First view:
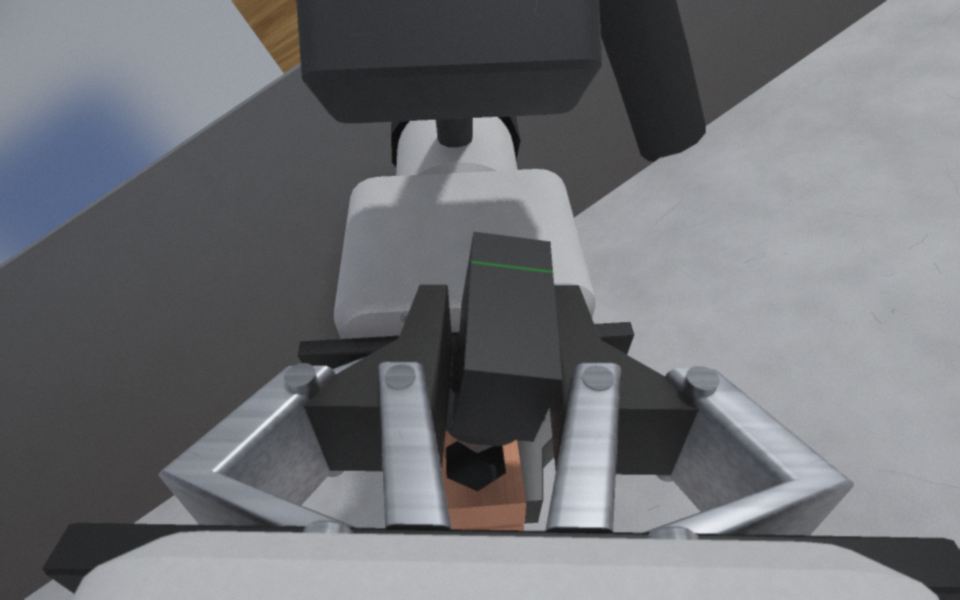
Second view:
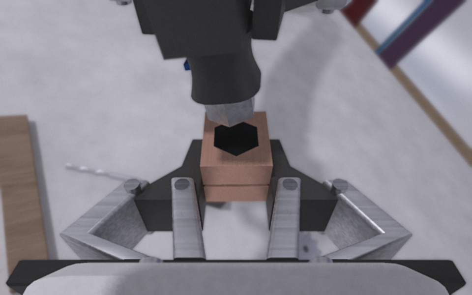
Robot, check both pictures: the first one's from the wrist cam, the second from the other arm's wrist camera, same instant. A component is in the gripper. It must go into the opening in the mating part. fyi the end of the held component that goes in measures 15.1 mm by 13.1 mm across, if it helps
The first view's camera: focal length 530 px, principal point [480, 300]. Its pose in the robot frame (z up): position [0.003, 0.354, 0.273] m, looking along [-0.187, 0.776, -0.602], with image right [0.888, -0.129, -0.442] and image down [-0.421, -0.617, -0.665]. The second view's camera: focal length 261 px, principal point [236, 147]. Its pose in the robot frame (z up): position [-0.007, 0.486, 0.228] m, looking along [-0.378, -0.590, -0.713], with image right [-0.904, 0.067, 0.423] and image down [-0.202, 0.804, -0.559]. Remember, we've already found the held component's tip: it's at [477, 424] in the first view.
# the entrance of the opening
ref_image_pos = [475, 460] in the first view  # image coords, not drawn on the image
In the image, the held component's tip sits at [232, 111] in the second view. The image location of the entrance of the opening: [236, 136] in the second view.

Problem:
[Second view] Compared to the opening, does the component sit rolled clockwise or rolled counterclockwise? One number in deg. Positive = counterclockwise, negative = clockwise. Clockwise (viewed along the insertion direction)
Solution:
-6

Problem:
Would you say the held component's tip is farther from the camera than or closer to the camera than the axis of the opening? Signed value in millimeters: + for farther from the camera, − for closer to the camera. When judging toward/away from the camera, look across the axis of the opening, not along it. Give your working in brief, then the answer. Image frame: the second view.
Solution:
The second view: tip at [232, 111], opening at [236, 136]
The first view: tip at [477, 424], opening at [475, 460]
Let g be the gap along the axis, d the offset away from the second view's camera, and s the offset to the right in the second view
s ≈ -1.1 mm
In the second view it looks 7.3 mm out along the axis: 0.67 g + 0.74 d + 0.01 s = 7.3
In the first view it looks 8.0 mm out along the axis: 0.52 g - 0.85 d - 0.02 s = 8.0
Solving: g = 12.7 mm, d = -1.6 mm
So: -1.6

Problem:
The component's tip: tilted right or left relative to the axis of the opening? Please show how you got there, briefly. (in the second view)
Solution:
Tip at [232, 111]
20 mm back along its center line: [219, 43]
If it were straight, that would be at [231, 47]
The difference has a component of 12.8 px left
At about 4.24 px/mm, that's 12.8 / 4.24 = 3.0 mm
Its tail end leans asin(3.0 / 20) = 9° that way, so its tip points right
So: right

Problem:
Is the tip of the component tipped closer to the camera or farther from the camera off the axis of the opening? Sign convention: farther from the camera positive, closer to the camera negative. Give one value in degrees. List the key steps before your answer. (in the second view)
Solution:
Tip at [232, 111]
20 mm back along its center line: [219, 43]
If it were straight, that would be at [231, 47]
The difference has a component of 5.2 px farther from the camera
At about 2.21 px/mm, that's 5.2 / 2.21 = 2.4 mm
Its tail end leans asin(2.4 / 20) = 7° that way, so its tip points closer to the camera
So: -7

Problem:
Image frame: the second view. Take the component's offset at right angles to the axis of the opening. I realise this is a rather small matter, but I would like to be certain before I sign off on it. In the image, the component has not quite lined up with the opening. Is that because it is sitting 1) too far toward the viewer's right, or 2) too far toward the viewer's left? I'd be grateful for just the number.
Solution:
2
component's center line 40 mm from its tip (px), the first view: [507, 315]
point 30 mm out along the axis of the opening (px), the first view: [471, 383]
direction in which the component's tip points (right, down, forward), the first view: [-0.14, 0.66, 0.74]
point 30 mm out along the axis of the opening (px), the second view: [236, 54]
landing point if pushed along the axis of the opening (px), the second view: [232, 140]
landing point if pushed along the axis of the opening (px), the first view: [479, 453]

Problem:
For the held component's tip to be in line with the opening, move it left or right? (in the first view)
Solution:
left
